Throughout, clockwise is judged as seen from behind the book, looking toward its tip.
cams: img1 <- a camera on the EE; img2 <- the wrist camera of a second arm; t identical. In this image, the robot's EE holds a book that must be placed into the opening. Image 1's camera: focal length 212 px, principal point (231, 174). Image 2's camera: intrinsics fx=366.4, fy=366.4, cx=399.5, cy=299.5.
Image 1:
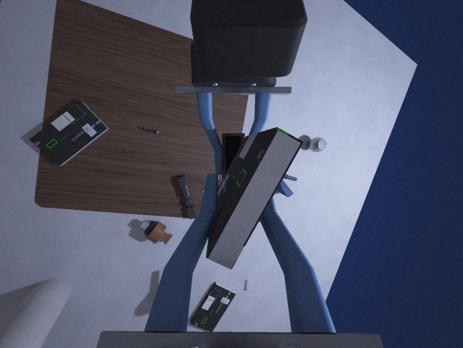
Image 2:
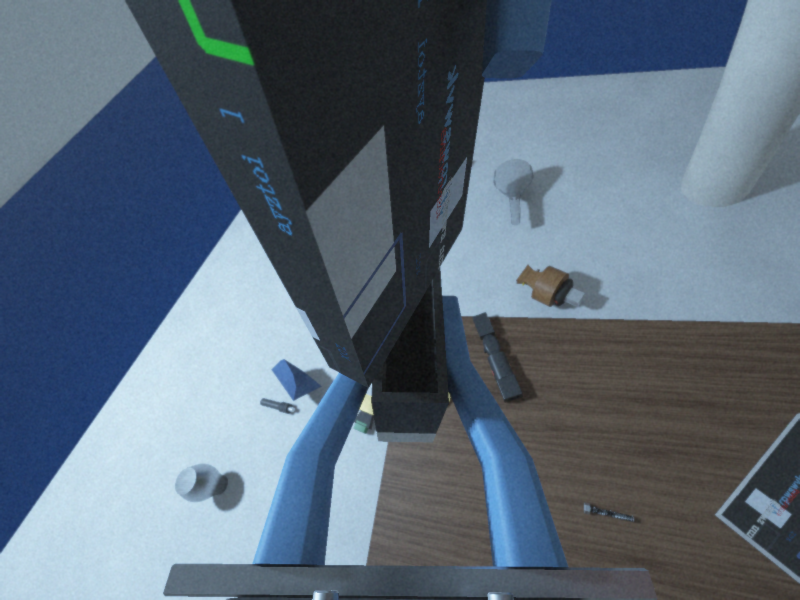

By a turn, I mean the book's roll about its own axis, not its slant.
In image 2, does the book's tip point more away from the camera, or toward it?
away
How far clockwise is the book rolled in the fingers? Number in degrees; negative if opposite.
28
